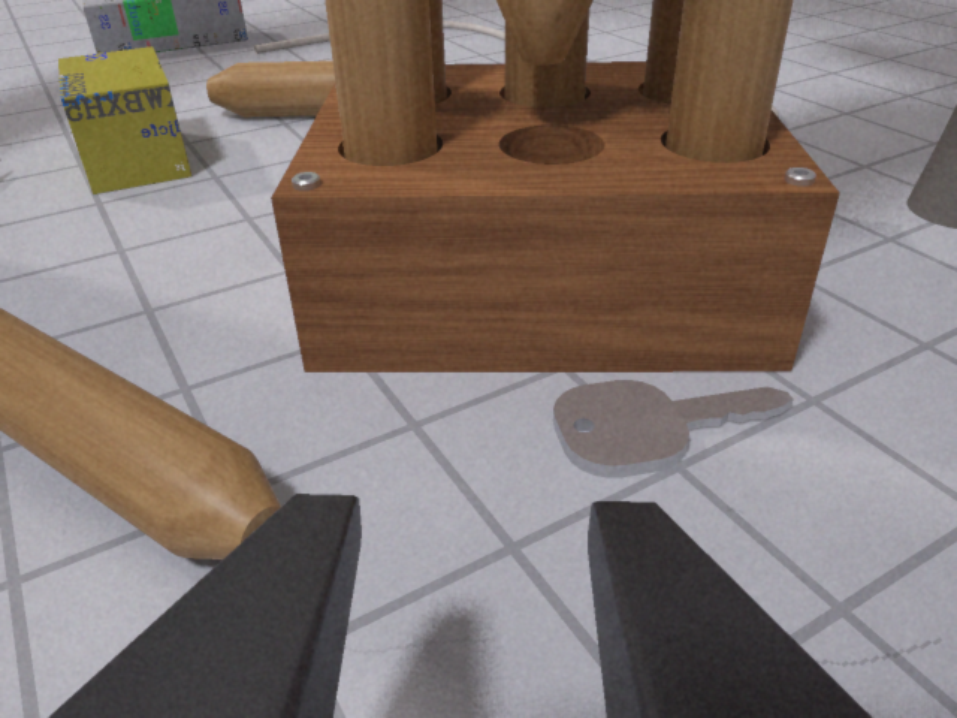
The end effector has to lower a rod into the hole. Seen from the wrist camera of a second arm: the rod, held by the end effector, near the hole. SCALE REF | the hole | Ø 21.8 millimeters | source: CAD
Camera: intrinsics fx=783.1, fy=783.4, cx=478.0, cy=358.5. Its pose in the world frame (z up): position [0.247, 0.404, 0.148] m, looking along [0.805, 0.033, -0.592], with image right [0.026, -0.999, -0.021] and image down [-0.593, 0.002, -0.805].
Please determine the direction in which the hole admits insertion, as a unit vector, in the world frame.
[0.00, 0.00, -1.00]
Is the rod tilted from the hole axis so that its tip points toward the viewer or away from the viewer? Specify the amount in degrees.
0°
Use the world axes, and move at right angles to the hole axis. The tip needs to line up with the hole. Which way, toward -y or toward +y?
-y
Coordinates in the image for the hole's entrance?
[551, 143]
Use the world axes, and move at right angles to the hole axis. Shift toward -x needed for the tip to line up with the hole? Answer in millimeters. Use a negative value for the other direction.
7.7
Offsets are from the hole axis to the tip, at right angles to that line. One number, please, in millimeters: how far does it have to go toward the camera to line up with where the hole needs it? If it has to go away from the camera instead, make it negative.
+7.6 mm
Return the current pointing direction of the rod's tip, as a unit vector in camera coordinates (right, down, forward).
[0.02, 0.81, 0.59]
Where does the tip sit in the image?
[543, 58]
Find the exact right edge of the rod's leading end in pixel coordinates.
[565, 58]
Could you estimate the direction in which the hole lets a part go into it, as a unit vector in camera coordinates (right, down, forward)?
[0.02, 0.81, 0.59]
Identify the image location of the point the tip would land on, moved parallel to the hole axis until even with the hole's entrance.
[541, 130]
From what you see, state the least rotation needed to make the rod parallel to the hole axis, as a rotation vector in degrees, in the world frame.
[0, 0, 0]
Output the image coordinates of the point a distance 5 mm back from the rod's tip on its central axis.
[543, 32]
